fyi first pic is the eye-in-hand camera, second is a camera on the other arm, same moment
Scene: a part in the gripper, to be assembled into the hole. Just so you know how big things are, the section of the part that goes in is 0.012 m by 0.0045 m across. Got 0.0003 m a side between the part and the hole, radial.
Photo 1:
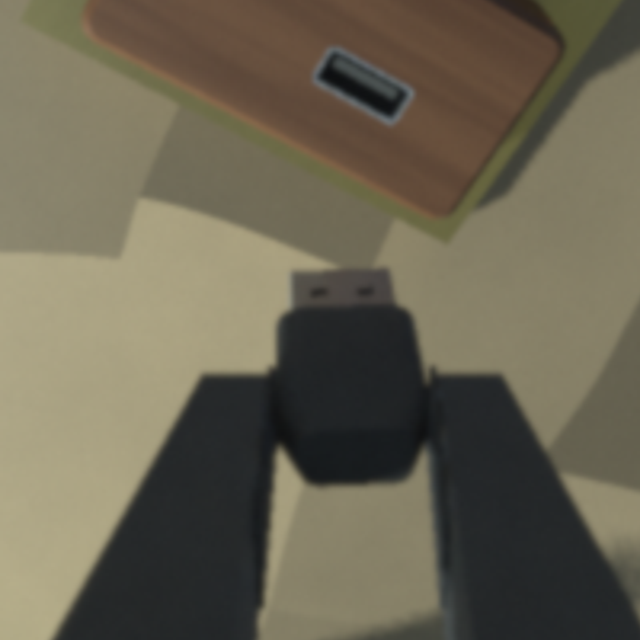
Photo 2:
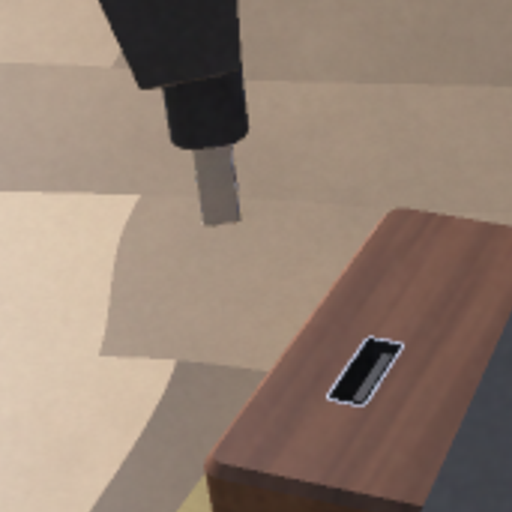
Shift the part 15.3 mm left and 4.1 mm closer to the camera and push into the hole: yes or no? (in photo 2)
No. That move goes the wrong way. Roll the part 31 degrees clockwise, as seen from its rear end. Move the part 15.3 mm right and 4.1 mm closer to the camera. Then push it straight in.
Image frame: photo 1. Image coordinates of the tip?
[340, 284]
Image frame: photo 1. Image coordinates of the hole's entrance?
[363, 85]
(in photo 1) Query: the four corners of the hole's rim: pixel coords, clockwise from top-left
[332, 47], [411, 92], [392, 122], [313, 79]
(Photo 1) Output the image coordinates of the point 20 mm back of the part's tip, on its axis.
[349, 379]
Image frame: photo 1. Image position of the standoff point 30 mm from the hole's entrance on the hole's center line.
[377, 176]
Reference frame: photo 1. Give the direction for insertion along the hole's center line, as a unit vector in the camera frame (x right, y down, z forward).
[-0.05, -0.45, 0.89]
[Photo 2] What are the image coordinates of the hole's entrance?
[365, 371]
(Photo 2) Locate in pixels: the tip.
[220, 197]
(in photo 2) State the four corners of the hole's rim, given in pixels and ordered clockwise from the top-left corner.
[368, 338], [402, 344], [363, 405], [327, 398]
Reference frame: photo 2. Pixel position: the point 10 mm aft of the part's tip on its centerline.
[210, 130]
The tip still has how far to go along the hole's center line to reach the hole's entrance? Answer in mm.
27.5 mm
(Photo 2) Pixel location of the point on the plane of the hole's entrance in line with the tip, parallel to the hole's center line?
[245, 370]
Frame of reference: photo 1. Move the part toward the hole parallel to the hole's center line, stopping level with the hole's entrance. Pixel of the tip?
[333, 187]
